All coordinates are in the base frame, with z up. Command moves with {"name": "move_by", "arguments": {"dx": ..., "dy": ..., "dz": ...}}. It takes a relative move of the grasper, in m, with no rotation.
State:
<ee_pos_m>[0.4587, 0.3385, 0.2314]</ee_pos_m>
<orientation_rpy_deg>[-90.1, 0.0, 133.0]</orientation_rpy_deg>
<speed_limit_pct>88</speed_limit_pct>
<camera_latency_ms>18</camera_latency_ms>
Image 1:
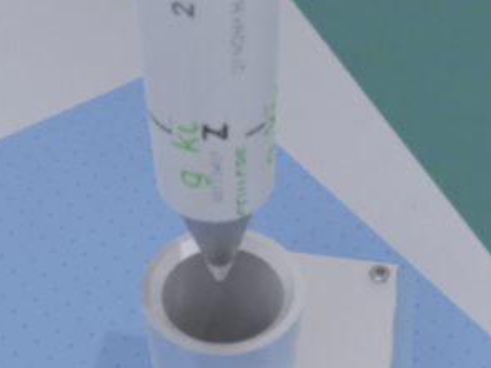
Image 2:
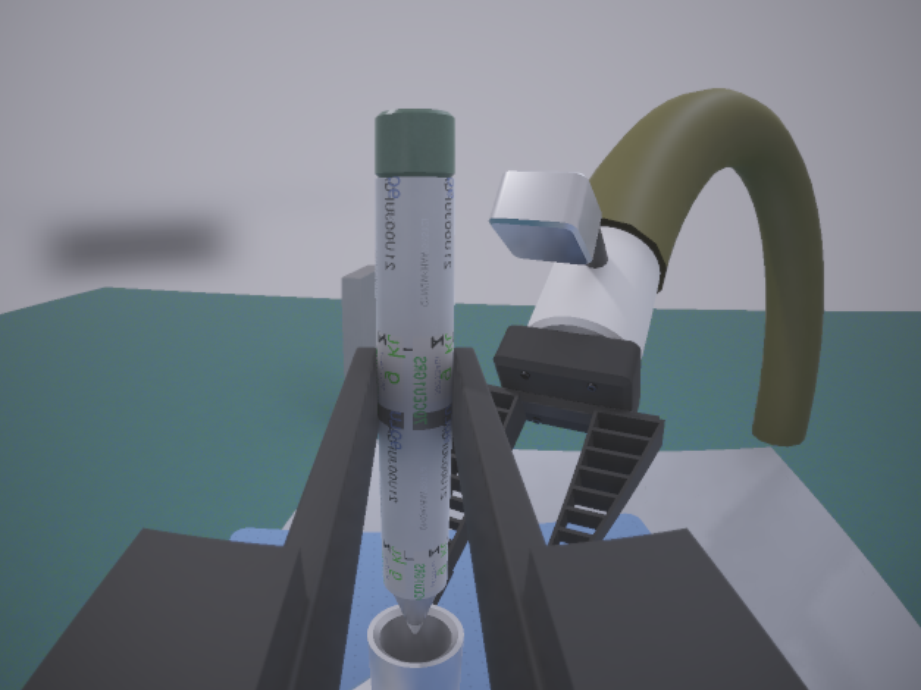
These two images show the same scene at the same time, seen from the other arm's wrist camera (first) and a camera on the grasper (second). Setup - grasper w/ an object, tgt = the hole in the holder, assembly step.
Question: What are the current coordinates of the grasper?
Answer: [0.4587, 0.3385, 0.2314]
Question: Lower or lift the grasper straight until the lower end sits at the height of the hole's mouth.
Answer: {"name": "move_by", "arguments": {"dx": 0.0000, "dy": 0.0000, "dz": -0.0017}}
